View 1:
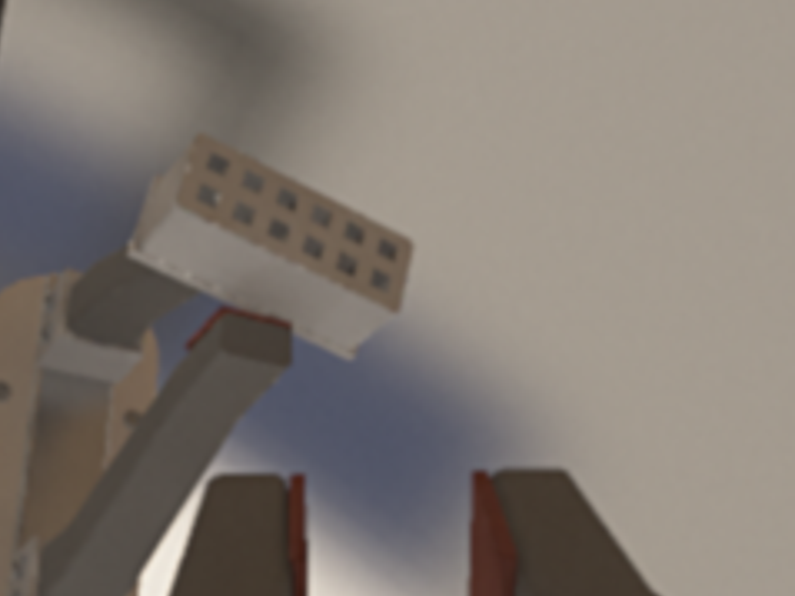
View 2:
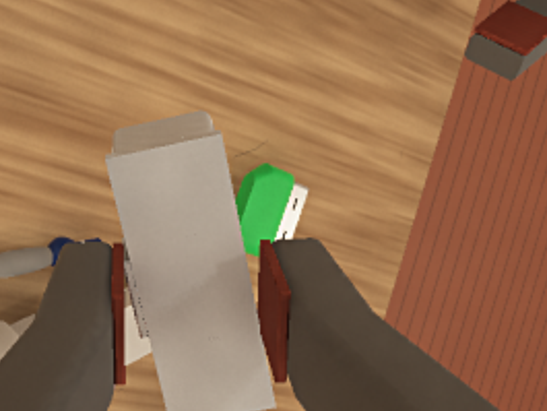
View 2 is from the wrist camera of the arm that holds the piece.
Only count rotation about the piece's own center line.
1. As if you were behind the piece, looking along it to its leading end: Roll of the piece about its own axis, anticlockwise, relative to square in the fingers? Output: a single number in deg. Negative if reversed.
11.7

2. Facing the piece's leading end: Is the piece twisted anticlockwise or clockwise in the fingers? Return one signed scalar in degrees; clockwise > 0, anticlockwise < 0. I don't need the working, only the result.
11.7

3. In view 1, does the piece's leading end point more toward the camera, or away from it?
toward
